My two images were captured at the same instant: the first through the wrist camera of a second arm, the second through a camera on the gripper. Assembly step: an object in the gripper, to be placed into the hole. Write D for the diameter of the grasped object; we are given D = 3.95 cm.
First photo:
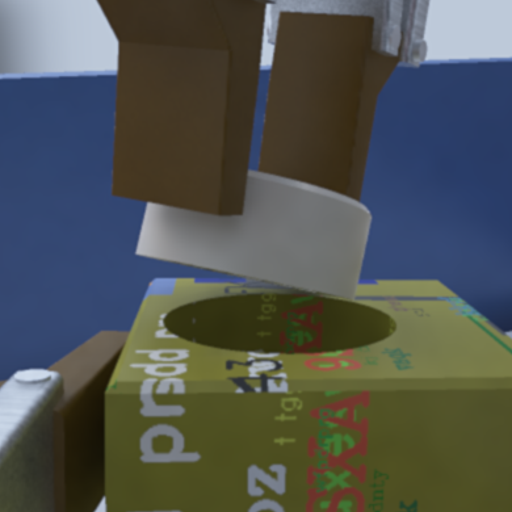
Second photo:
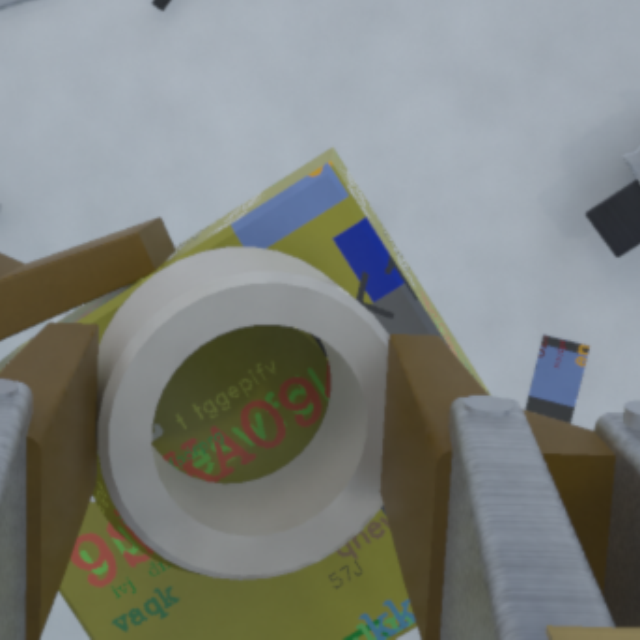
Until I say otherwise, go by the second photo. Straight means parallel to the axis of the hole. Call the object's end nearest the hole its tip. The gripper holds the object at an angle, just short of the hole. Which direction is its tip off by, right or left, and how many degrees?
Left, 16 degrees
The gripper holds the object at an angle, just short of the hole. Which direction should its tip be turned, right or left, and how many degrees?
Right, 16 degrees
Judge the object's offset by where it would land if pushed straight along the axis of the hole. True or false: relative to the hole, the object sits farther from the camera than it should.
False
